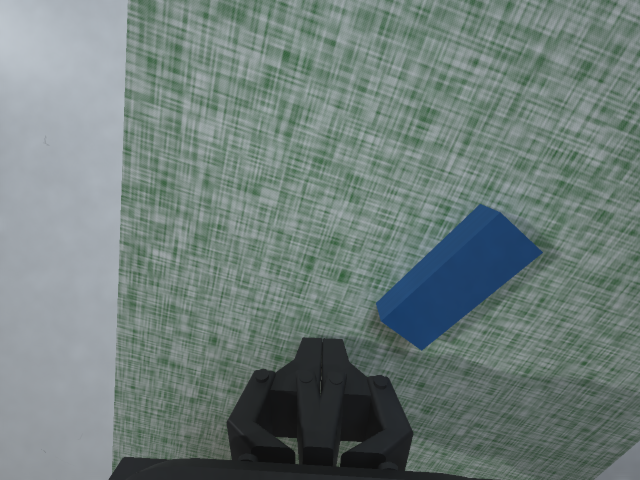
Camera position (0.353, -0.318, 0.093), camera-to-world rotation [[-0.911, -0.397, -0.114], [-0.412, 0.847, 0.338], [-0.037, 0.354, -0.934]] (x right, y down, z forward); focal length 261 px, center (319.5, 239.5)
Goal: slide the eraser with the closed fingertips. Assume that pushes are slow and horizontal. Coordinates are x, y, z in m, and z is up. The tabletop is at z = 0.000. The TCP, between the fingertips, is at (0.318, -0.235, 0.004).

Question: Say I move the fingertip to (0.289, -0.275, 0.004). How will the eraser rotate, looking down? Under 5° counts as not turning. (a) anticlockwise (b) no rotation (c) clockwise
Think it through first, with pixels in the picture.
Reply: The push goes from (321, 359) to (429, 316).
In the picture, it goes mostly right.
The center of mass is at (449, 280).
The push's line passes below the center of mass.
Pushing right, below the center of mass, turns it counterclockwise.
Answer: a

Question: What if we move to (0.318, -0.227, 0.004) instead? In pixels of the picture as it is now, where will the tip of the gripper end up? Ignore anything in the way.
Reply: (313, 372)
